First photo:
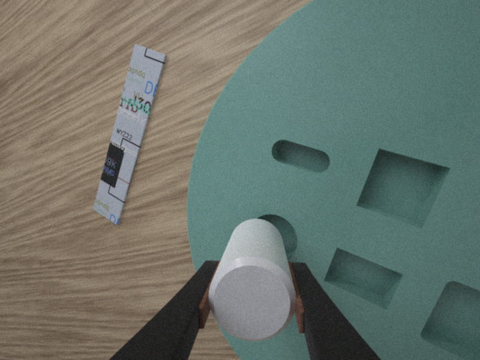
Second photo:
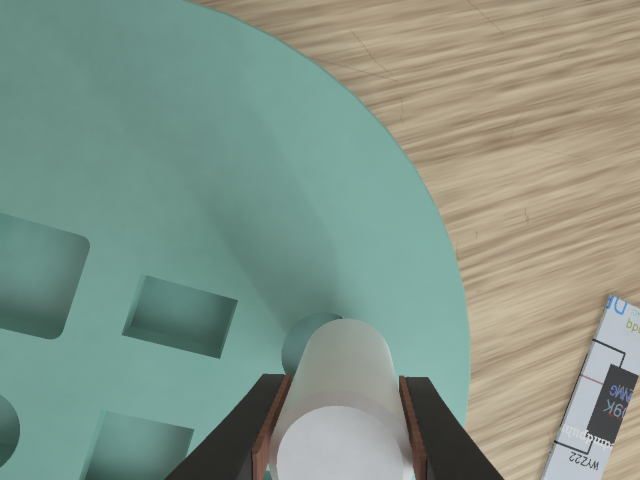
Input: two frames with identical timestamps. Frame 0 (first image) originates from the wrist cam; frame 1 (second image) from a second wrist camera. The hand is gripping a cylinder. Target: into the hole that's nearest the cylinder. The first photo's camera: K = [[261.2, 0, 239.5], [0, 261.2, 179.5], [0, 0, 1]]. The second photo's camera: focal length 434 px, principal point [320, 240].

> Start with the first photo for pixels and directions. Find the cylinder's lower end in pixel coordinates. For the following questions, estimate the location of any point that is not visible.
[256, 243]
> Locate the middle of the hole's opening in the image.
[272, 239]
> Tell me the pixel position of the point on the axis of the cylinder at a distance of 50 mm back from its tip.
[251, 300]
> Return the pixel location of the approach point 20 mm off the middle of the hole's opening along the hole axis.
[259, 254]
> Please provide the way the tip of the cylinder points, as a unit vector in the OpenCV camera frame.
[0.09, -0.07, 0.99]
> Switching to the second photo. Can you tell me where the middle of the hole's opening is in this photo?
[322, 353]
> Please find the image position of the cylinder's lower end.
[347, 359]
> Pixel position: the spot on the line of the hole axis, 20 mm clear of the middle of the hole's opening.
[339, 376]
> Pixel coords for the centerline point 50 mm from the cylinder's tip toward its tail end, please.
[339, 462]
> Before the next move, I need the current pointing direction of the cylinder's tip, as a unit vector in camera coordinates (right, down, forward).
[0.09, -0.07, 0.99]
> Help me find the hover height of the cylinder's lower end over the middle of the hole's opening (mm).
7.9 mm
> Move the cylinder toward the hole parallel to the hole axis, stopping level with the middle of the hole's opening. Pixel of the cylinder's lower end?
[340, 351]
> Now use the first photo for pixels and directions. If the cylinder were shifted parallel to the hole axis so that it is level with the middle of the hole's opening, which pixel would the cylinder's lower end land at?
[261, 238]
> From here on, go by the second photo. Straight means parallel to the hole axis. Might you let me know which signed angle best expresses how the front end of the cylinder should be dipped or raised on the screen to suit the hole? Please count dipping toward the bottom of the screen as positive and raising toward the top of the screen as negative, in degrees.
+2°
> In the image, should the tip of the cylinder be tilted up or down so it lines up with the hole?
down
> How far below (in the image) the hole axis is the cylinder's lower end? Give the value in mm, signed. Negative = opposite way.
-0.3
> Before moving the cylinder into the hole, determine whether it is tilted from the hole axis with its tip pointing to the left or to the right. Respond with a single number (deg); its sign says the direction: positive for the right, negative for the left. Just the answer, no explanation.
+17
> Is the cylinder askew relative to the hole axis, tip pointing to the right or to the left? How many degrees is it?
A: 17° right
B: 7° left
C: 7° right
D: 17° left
A
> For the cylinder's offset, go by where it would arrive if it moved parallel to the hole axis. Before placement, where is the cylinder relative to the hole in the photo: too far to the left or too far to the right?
It's too far to the right.
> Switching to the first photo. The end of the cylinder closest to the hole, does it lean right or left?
It leans left.
